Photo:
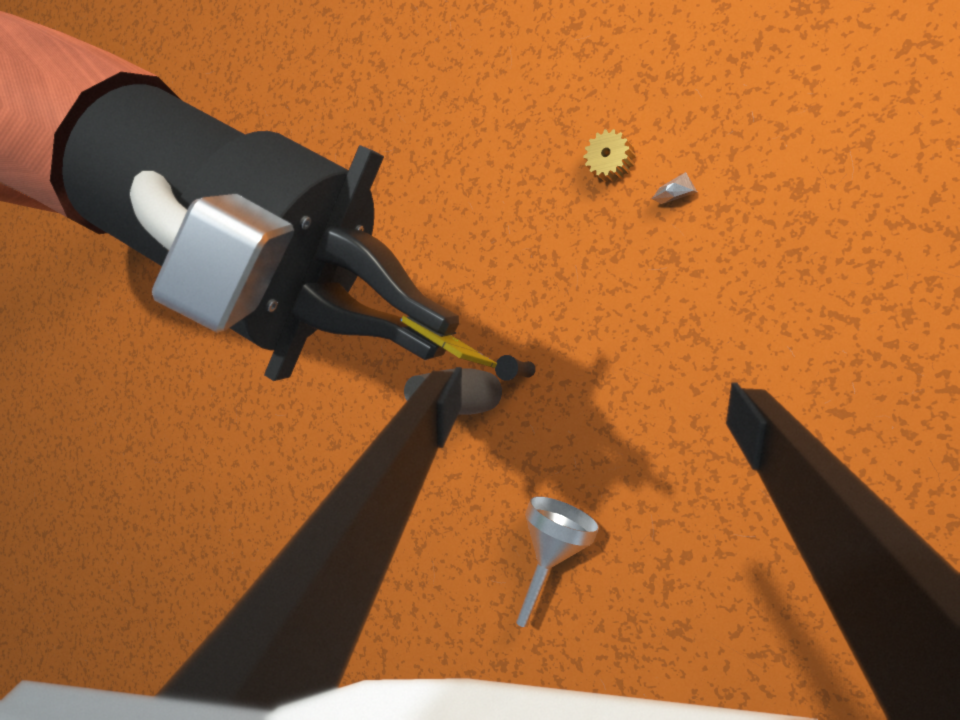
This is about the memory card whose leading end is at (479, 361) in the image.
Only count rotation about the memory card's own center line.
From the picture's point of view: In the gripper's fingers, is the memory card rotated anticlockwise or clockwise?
clockwise
